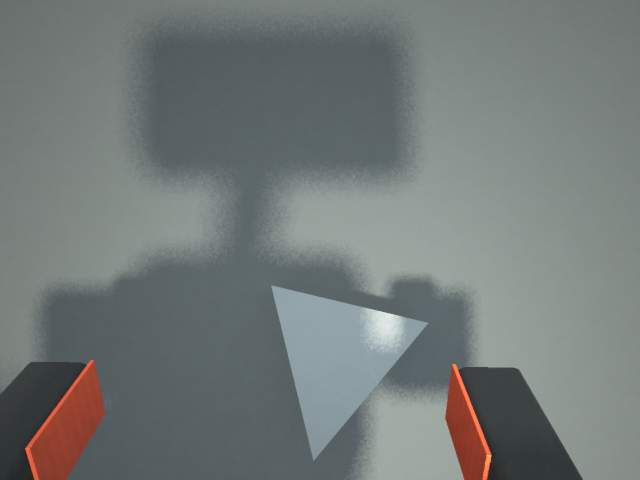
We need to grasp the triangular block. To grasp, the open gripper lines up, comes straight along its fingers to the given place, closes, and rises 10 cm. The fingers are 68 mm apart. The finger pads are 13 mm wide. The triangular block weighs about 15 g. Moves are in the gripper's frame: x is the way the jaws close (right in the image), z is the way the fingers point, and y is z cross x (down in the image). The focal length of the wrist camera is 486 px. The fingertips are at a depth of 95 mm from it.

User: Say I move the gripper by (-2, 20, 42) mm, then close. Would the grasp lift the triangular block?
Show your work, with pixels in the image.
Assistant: Open fingertips: (166, 346) and (399, 349)
Their height above the table: 12 mm
Way in: a finger hits the triangular block at (403, 353).
Answer: No.
